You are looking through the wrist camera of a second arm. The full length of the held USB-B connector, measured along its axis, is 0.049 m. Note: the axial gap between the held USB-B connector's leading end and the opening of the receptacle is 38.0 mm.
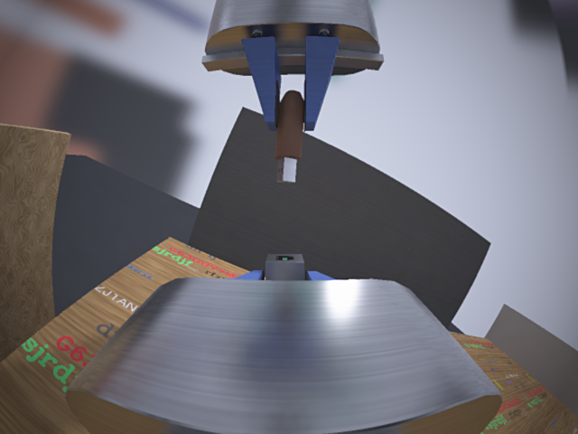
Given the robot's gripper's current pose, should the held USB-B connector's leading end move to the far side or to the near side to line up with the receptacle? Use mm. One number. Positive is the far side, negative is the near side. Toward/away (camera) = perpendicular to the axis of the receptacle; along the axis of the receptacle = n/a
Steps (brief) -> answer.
Tip at (286, 182), receptacle at (285, 258)
Gap along the axis ≈ 38.0 mm
Pushed straight in, it lands at (285, 256)
Its miss has a component of 2.1 px to the far side
Scale that way ≈ 0.44 px/mm
Offset = 2.1 / 0.44 = 4.8 mm
Answer: -4.8
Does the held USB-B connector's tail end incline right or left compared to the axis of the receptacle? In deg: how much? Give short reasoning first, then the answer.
Tip at (286, 182)
30 mm back along its center line: (290, 125)
If it were straight, that would be at (287, 125)
The difference has a component of 3.2 px right
At about 1.91 px/mm, that's 3.2 / 1.91 = 1.7 mm
Its tail end leans asin(1.7 / 30) = 3° that way, so its tip points left
Answer: 3° right
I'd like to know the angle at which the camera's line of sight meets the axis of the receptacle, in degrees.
77
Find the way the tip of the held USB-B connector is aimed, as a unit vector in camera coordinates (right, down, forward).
[-0.07, 1.00, 0.06]
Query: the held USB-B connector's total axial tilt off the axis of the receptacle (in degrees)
3
